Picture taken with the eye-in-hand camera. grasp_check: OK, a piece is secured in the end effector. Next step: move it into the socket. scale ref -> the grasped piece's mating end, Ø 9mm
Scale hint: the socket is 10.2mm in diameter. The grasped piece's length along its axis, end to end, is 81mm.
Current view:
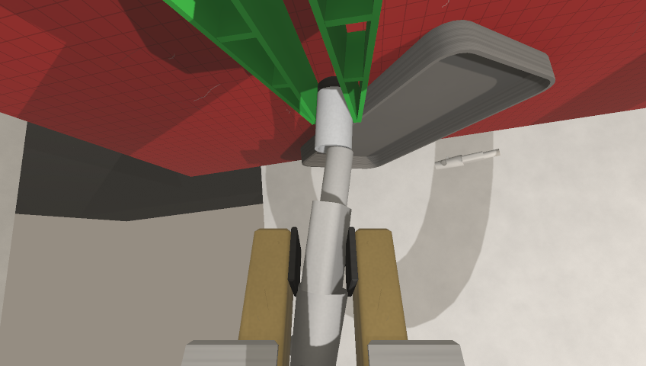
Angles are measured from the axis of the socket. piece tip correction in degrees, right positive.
-5
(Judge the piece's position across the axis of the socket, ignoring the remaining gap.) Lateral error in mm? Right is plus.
2 mm
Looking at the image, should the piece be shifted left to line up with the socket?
Yes
